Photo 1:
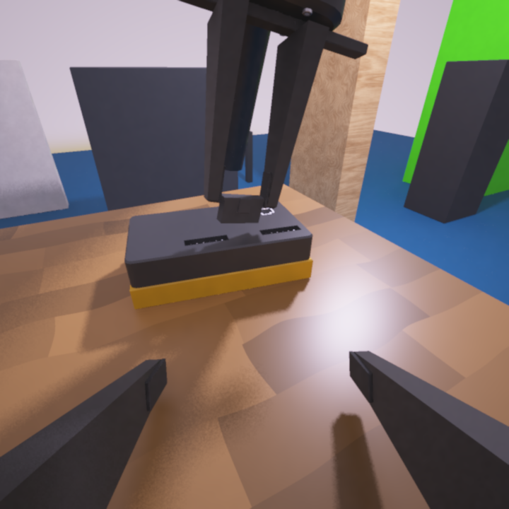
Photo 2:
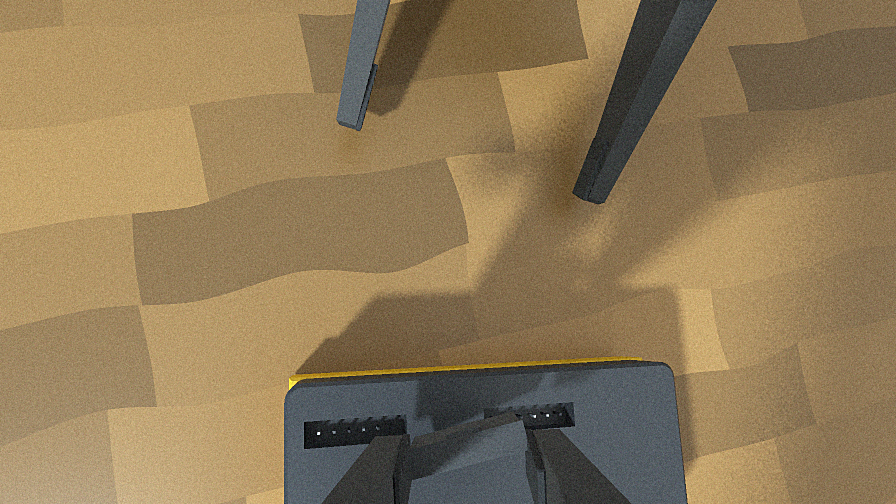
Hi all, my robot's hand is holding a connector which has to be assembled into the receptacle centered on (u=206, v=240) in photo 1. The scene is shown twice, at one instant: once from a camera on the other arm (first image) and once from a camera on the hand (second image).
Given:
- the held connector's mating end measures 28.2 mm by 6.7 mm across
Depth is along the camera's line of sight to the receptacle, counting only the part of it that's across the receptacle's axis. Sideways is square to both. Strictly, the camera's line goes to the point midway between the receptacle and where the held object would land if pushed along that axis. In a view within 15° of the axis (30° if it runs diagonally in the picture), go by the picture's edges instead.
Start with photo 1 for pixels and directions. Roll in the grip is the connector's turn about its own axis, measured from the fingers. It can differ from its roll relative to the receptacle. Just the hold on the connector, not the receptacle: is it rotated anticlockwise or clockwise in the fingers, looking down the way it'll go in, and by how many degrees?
Anticlockwise, 12°

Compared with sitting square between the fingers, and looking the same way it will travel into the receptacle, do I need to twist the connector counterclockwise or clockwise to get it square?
clockwise

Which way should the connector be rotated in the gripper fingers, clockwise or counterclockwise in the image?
Clockwise

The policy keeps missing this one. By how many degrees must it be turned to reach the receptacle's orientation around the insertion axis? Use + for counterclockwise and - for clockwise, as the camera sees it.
-12°

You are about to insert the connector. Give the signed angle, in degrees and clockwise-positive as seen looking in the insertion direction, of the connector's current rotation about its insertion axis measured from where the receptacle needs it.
-12°

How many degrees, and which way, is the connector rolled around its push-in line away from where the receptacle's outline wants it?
12° counterclockwise.

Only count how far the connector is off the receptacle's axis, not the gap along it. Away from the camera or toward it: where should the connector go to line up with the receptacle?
Toward it

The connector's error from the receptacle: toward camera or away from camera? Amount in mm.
Away from camera, 6.0 mm.

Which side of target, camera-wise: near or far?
Far.

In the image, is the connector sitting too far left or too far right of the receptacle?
Right

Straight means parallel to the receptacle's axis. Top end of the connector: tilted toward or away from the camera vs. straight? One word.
away

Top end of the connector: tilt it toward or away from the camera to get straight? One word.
toward

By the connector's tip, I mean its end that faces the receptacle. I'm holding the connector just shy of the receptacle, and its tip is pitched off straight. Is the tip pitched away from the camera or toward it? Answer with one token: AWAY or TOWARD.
TOWARD

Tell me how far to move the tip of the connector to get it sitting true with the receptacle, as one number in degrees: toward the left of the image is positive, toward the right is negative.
-13°
